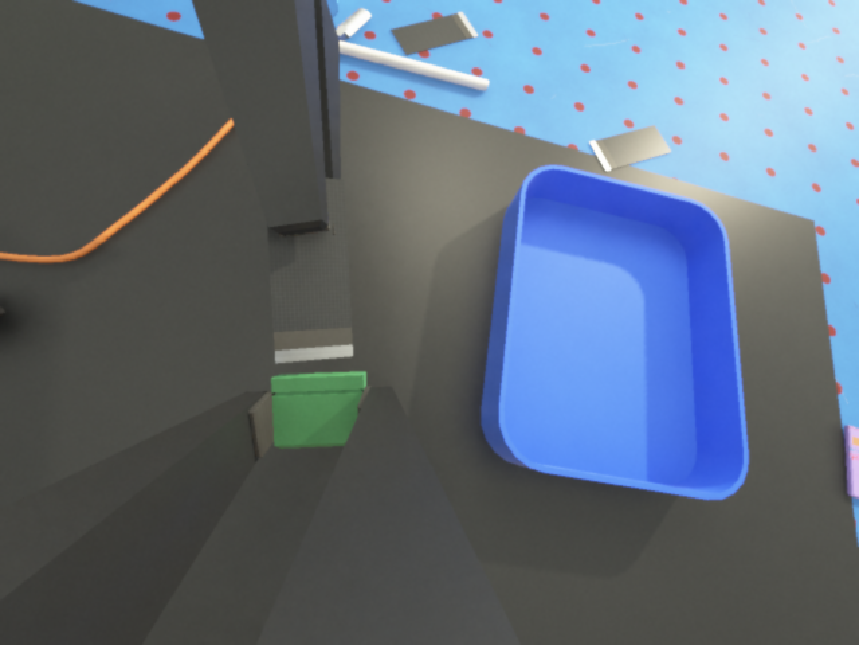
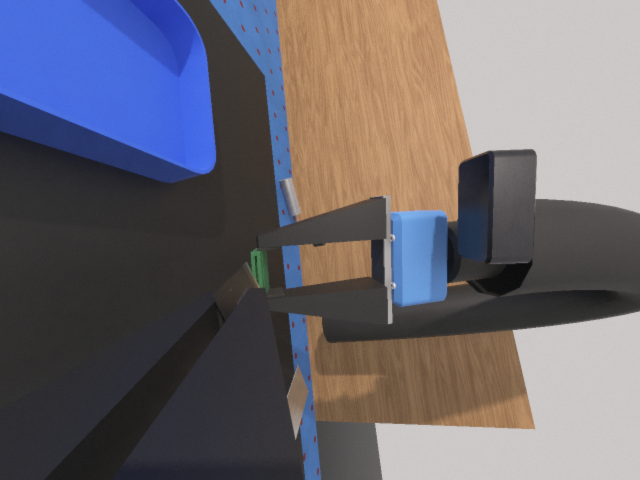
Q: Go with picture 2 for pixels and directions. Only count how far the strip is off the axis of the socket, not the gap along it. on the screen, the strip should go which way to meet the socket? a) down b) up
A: b
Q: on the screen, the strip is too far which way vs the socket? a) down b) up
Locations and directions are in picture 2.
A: a
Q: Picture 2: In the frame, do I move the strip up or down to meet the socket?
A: up
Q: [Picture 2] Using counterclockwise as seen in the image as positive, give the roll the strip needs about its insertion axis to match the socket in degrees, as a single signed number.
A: -21.9
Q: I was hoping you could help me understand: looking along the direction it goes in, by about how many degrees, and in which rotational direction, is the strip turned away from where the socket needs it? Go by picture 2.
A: 21.9° counterclockwise
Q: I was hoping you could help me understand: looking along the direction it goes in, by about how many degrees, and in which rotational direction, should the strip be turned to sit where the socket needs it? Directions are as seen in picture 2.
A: 21.9° clockwise
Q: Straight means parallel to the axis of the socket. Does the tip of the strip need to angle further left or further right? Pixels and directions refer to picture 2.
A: Further right
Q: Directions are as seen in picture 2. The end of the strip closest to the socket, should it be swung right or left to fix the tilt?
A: It should be swung right.
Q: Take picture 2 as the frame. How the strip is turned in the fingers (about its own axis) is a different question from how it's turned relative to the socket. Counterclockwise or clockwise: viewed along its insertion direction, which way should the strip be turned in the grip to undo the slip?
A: It should be turned clockwise in the grip.
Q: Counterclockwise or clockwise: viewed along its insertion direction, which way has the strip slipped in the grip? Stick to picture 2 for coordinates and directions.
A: It has slipped counterclockwise in the grip.
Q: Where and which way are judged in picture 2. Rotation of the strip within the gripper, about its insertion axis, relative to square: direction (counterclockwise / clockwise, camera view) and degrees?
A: counterclockwise, 21.9°
